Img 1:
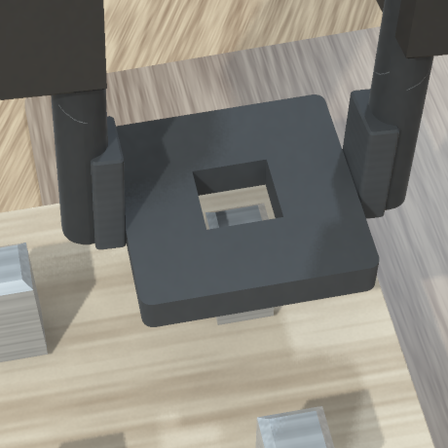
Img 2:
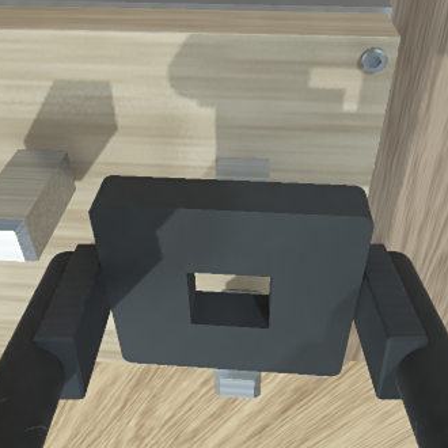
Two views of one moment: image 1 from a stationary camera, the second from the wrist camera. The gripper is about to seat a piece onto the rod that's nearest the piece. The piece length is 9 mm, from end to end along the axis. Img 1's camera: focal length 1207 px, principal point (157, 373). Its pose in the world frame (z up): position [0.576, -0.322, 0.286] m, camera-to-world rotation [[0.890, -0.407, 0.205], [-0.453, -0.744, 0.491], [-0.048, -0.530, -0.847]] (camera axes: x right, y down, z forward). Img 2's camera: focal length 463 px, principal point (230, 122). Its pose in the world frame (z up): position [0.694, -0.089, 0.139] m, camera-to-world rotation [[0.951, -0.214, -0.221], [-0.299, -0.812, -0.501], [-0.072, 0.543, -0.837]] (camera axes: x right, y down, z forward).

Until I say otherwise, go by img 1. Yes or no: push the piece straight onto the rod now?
Yes. It's lined up and straight, so guide it straight on.
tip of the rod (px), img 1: (241, 225)
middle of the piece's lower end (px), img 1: (236, 218)
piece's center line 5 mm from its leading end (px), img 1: (237, 204)
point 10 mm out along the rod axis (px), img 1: (241, 196)
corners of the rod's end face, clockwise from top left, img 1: (215, 212), (257, 205), (267, 238), (223, 245)
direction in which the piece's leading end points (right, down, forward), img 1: [0.05, 0.53, 0.85]
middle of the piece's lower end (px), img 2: (232, 268)
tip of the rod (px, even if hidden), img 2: (237, 258)
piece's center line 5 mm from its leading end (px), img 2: (230, 286)
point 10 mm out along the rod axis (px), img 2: (234, 295)
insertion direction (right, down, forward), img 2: [0.07, -0.54, 0.84]
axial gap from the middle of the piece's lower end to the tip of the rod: 2.7 mm
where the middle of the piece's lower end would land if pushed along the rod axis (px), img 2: (233, 258)
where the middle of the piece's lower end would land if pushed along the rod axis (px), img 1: (236, 226)
